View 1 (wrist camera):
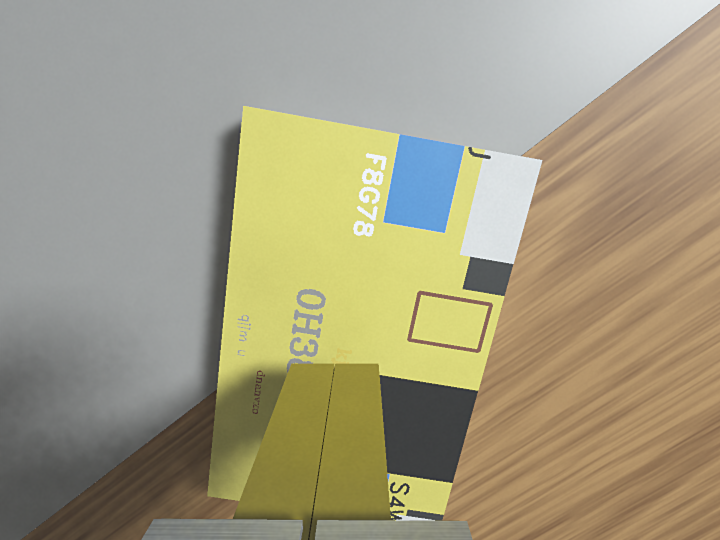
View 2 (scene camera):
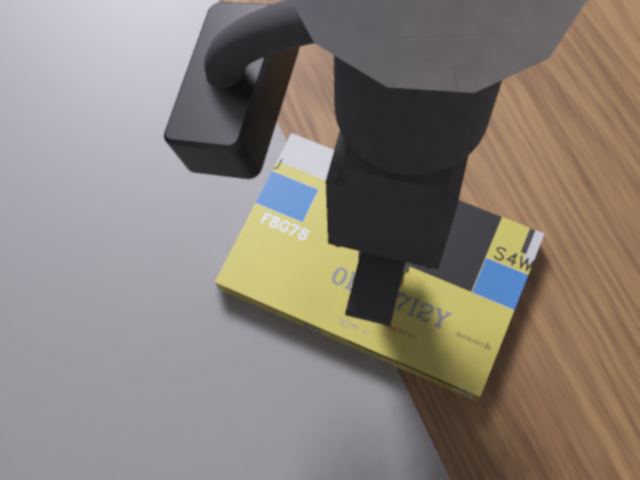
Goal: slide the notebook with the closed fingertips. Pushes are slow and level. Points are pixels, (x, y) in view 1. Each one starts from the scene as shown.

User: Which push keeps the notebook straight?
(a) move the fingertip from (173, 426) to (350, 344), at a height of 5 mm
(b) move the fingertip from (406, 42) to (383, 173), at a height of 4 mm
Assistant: (b)

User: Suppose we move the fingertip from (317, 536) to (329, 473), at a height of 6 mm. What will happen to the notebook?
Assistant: It slides along with almost no turn.

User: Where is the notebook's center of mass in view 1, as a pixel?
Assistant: (355, 340)
